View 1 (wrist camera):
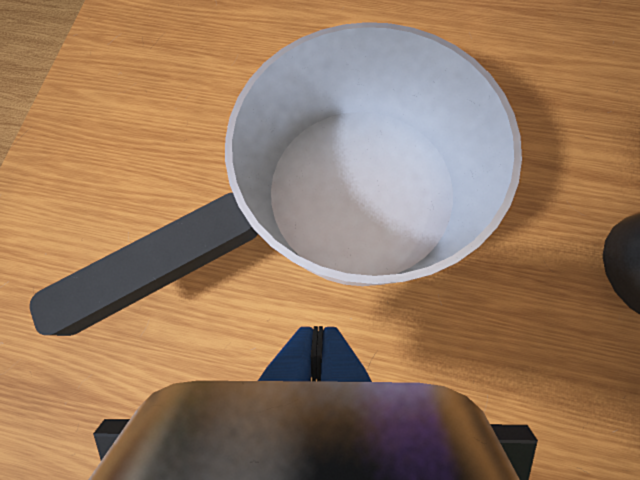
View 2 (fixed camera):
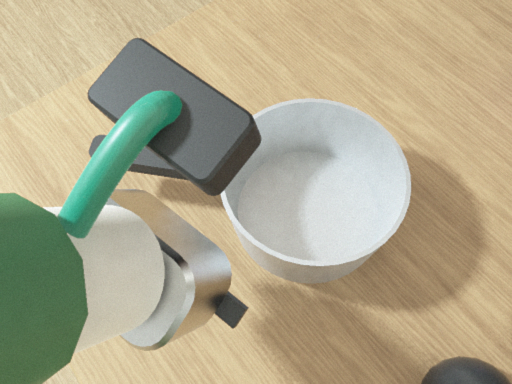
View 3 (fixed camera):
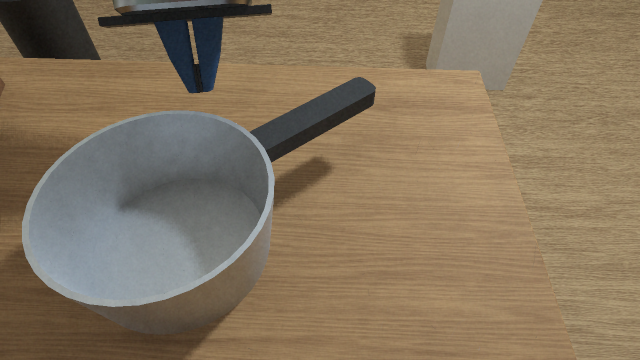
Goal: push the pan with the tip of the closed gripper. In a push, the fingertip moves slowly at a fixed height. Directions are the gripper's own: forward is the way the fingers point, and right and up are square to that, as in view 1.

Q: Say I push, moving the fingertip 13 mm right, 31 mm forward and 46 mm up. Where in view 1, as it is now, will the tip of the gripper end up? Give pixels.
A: (346, 216)

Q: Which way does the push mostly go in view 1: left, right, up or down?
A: up

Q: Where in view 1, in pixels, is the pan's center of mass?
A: (354, 180)

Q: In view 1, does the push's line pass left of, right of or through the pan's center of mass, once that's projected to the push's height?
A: Through it

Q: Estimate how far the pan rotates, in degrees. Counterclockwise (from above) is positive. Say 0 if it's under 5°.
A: 0

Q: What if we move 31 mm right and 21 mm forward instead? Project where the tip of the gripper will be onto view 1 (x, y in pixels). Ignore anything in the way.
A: (384, 312)

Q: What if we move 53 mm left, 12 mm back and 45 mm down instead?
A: (200, 441)

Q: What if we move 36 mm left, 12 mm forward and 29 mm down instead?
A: (246, 375)

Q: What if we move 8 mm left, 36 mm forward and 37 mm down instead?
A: (308, 357)
